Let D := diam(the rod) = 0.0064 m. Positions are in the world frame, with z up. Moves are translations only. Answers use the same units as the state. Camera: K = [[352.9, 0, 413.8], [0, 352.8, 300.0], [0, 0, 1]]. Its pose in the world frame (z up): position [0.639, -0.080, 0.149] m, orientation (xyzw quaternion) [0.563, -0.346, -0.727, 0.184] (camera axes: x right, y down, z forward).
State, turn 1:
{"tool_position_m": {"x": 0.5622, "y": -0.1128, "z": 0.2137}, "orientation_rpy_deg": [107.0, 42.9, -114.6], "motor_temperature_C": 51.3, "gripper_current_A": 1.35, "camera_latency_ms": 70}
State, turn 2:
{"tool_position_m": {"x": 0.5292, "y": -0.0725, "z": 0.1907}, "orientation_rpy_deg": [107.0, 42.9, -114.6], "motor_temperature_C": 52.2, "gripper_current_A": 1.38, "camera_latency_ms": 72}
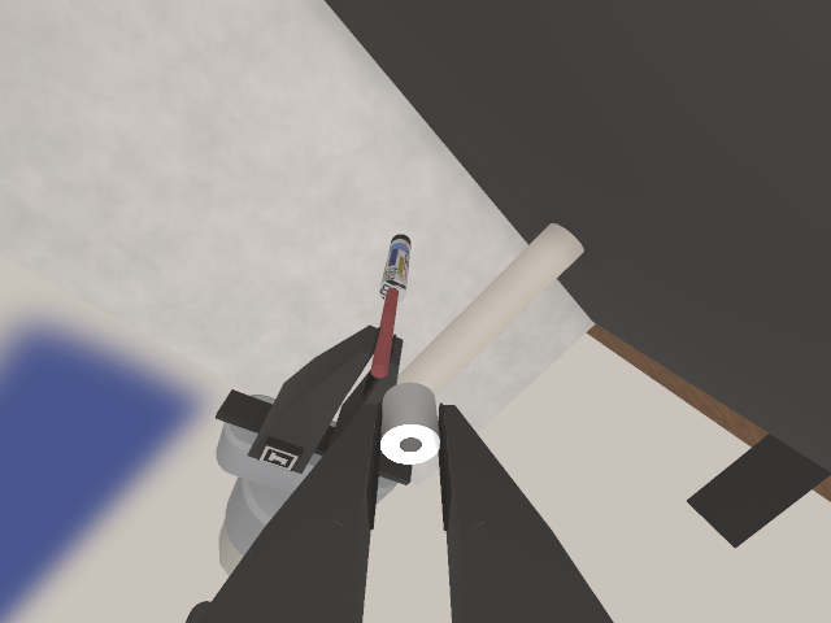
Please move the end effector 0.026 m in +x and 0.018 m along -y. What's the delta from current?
{"x": 0.0260, "y": -0.0180, "z": 0.0000}
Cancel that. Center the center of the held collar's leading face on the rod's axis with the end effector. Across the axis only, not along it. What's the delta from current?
{"x": 0.0042, "y": 0.0085, "z": 0.0065}
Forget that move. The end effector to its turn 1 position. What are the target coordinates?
{"x": 0.5622, "y": -0.1128, "z": 0.2137}
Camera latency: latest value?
72 ms
